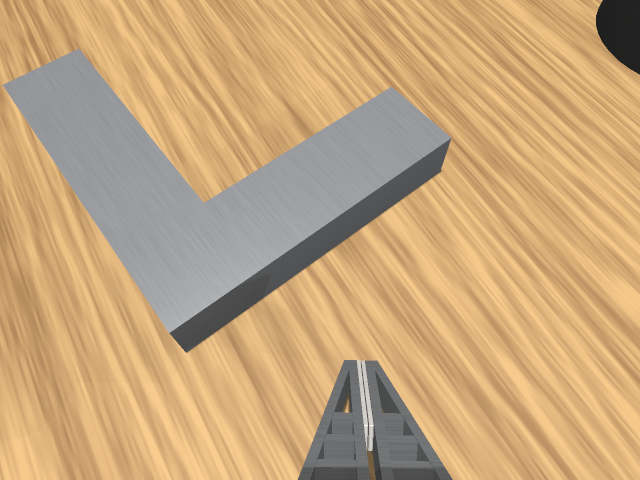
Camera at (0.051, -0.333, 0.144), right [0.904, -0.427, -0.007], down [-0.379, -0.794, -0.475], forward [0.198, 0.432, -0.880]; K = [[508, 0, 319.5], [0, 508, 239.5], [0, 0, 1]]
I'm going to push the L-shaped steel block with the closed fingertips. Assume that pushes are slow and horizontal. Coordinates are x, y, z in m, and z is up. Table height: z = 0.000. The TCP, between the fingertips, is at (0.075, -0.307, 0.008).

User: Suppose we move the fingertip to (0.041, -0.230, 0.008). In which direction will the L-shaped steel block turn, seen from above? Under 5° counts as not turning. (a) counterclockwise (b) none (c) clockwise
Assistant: c
